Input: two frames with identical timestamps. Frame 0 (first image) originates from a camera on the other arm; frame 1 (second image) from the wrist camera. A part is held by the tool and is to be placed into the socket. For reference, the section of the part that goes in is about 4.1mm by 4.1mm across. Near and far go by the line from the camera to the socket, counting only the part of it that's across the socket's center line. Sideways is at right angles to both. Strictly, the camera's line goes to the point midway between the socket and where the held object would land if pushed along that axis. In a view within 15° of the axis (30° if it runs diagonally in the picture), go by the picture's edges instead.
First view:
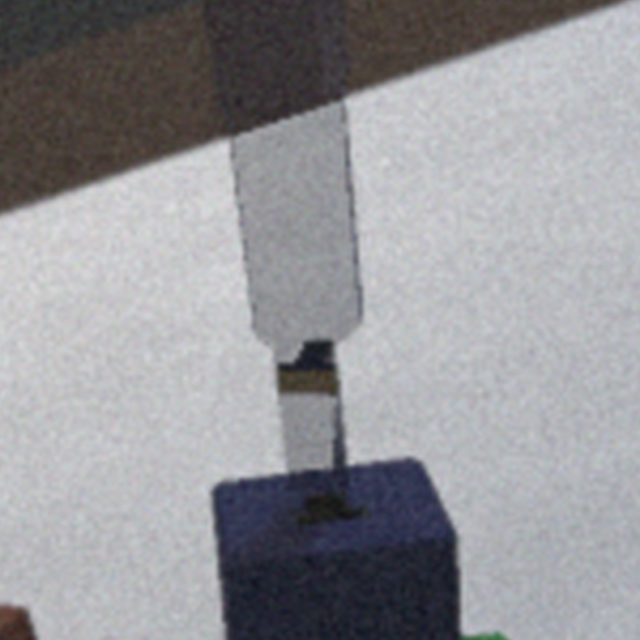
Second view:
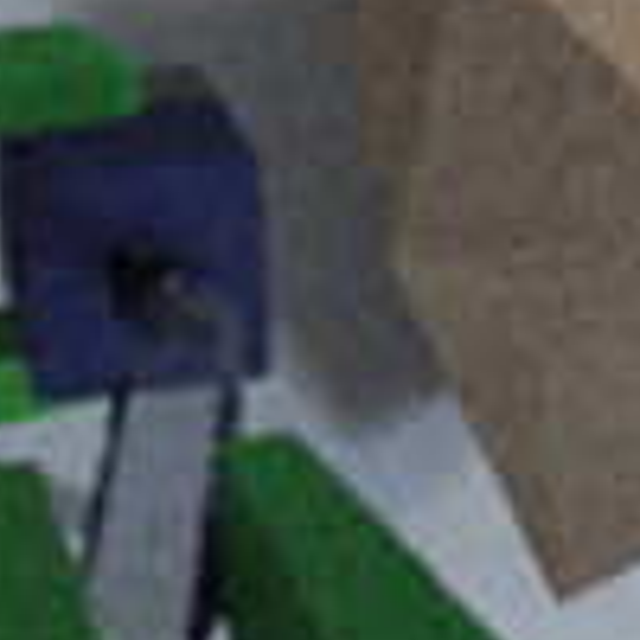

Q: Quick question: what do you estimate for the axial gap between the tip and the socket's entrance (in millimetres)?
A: 1 mm

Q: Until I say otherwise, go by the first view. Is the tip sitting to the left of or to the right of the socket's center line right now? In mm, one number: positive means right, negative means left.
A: 0

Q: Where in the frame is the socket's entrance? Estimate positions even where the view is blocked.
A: [328, 507]

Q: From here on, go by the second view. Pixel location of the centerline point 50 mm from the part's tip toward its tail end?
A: [149, 561]

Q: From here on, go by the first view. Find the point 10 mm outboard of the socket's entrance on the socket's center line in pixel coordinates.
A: [319, 369]

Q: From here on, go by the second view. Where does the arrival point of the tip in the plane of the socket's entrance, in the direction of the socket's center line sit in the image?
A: [190, 278]

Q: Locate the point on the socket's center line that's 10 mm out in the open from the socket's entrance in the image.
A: [168, 330]

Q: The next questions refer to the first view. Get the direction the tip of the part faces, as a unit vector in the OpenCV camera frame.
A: [0.17, 0.74, 0.65]

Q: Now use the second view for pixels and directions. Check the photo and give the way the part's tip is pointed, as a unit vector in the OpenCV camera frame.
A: [0.17, -0.36, 0.92]

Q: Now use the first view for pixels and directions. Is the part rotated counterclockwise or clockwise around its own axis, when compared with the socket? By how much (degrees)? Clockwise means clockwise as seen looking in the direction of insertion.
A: Clockwise, 22.6°

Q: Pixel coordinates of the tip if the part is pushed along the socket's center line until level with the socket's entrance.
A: [326, 492]

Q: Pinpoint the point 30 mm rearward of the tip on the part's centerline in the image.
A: [281, 63]

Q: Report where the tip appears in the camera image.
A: [325, 477]

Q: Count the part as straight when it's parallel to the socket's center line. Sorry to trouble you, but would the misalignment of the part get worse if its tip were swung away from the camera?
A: Yes

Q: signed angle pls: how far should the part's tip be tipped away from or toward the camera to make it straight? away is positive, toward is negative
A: -10.9°

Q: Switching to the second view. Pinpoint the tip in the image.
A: [192, 283]

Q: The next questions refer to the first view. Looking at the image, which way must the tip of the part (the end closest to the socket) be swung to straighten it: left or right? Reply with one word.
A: left

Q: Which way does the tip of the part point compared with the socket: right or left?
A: Right

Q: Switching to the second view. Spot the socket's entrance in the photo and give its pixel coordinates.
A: [146, 280]

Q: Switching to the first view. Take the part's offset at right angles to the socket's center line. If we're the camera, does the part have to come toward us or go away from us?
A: toward us

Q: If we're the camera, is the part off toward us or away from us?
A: away from us
